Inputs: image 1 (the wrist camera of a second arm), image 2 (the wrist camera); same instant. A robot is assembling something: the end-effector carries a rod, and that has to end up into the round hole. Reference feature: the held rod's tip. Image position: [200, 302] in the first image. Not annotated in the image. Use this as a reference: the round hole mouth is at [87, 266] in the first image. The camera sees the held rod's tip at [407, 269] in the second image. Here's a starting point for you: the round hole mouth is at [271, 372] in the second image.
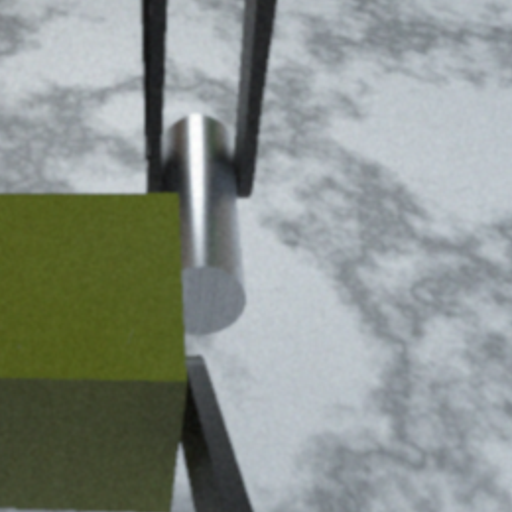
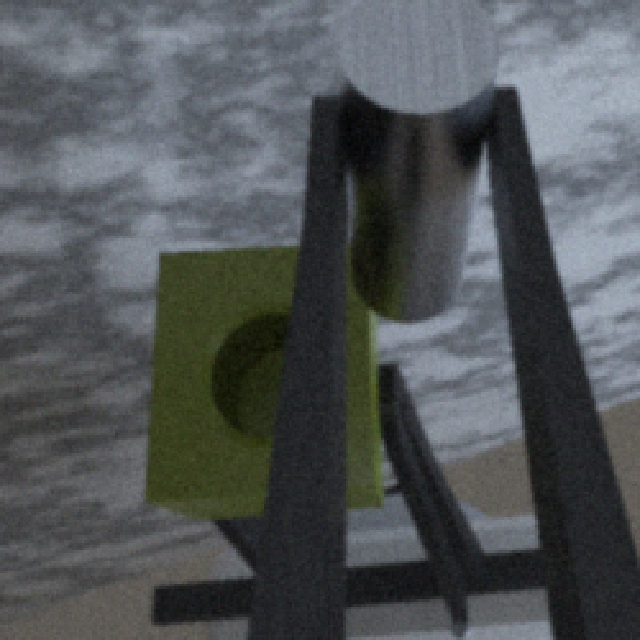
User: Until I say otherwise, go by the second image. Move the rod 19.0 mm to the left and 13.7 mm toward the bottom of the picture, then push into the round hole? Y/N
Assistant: No. Tilt the rod's tail end 7° toward the bottom of the picture, pivoting on its tip. Then make that move, and slide it straight in.
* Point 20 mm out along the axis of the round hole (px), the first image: [92, 188]
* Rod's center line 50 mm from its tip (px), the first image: [196, 158]
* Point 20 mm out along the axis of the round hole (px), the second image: [250, 341]
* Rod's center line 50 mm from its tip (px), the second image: [418, 72]
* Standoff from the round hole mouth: 3.9 mm
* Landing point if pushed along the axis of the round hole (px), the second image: [408, 277]
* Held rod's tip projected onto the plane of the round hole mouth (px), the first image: [201, 318]
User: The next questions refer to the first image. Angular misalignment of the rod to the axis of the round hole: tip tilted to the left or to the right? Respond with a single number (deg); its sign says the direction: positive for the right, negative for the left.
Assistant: -2
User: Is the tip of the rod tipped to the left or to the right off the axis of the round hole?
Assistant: Left
